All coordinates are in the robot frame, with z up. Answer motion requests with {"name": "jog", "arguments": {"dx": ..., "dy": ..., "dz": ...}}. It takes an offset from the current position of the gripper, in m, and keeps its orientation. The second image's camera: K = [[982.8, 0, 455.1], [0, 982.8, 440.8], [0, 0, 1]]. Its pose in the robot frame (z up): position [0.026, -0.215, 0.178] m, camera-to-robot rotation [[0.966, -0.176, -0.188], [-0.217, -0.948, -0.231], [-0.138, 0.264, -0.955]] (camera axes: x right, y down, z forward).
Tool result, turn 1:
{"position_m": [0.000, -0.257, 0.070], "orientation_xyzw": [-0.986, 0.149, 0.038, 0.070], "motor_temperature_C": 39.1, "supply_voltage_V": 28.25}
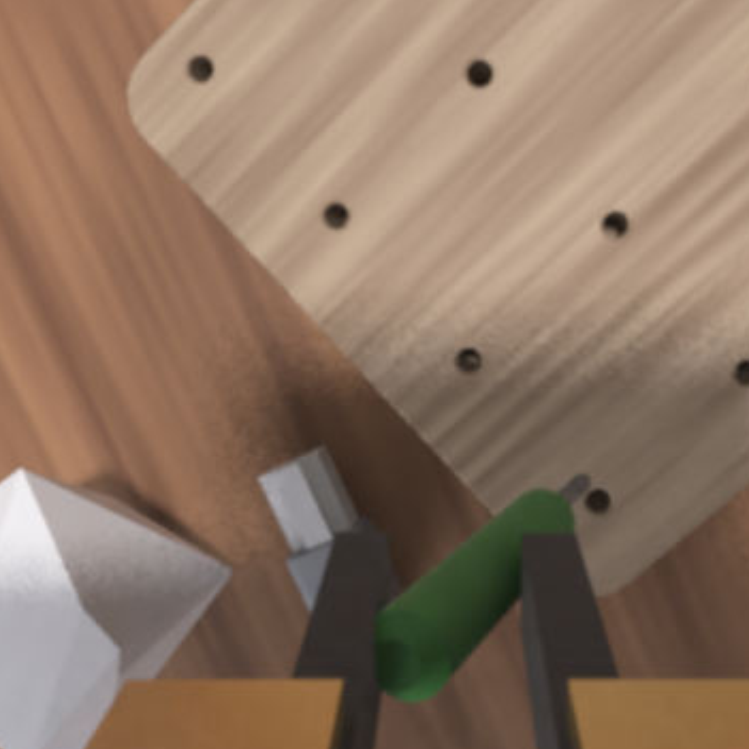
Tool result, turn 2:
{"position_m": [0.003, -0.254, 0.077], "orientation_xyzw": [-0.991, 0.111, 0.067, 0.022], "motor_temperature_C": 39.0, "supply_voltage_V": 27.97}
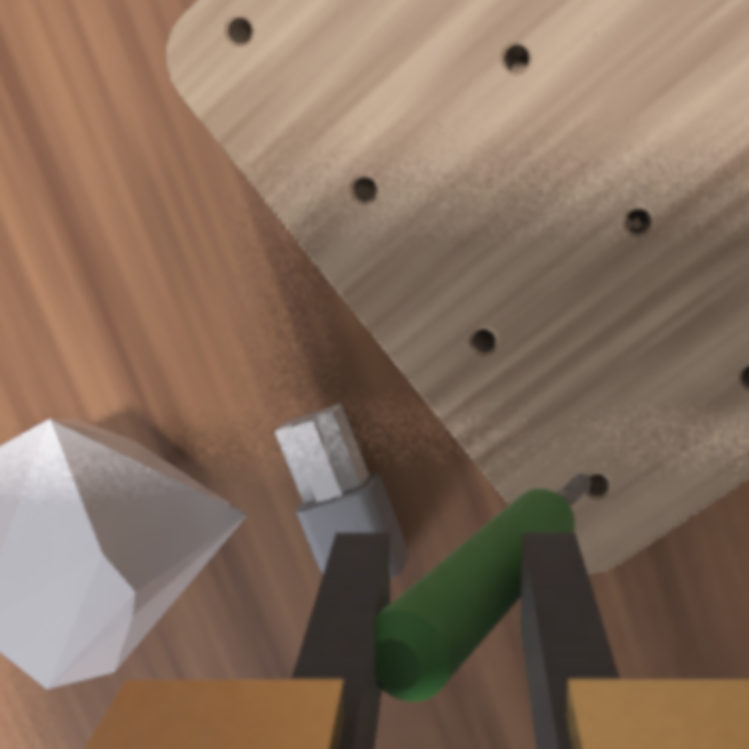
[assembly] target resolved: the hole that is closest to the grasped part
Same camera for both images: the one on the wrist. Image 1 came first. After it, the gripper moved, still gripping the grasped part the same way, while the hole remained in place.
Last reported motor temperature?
39.0 C
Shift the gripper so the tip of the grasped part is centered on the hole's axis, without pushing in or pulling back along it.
{"name": "jog", "arguments": {"dx": 0.000, "dy": -0.006, "dz": 0.000}}
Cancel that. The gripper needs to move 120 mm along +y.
{"name": "jog", "arguments": {"dx": 0.000, "dy": 0.120, "dz": 0.000}}
